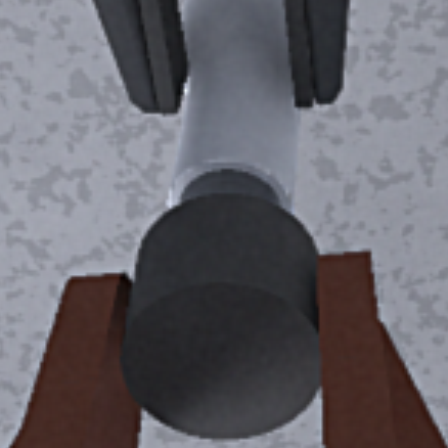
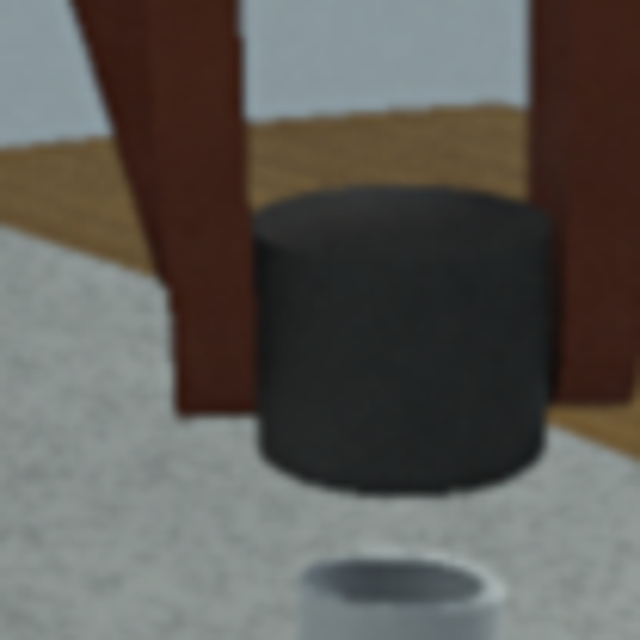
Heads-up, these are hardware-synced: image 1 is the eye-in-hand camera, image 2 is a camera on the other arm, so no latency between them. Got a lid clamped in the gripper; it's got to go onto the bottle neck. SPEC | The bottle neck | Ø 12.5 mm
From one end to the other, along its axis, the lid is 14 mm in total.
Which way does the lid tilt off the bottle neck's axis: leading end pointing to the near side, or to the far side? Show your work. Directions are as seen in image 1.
Leading end at (229, 269)
10 mm back along its center line: (224, 336)
If it were straight, that would be at (219, 347)
The difference has a component of 11.1 px to the near side
At about 7.8 px/mm, that's 11.1 / 7.8 = 1.4 mm
Its tail end leans asin(1.4 / 10) = 8° that way, so its leading end points to the far side
Answer: Far side
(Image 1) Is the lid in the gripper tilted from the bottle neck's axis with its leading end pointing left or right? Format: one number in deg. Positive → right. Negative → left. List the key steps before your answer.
Leading end at (229, 269)
10 mm back along its center line: (224, 336)
If it were straight, that would be at (219, 347)
The difference has a component of 3.9 px right
At about 11.47 px/mm, that's 3.9 / 11.47 = 0.3 mm
Its tail end leans asin(0.3 / 10) = 2° that way, so its leading end points left
Answer: -2
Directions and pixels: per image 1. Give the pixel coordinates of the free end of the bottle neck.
(230, 209)
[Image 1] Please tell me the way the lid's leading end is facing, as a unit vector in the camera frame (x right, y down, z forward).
[-0.02, -0.57, 0.82]
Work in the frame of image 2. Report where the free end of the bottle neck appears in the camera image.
(402, 579)
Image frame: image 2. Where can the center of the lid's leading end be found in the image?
(400, 445)
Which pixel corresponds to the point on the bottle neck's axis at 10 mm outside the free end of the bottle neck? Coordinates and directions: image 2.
(411, 418)
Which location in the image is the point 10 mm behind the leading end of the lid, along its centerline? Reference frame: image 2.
(400, 284)
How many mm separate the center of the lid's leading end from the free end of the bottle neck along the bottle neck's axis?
8.2 mm
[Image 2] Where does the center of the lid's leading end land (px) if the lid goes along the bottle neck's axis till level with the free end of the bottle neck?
(393, 577)
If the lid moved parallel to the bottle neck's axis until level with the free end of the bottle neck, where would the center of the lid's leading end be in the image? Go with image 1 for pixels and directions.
(236, 211)
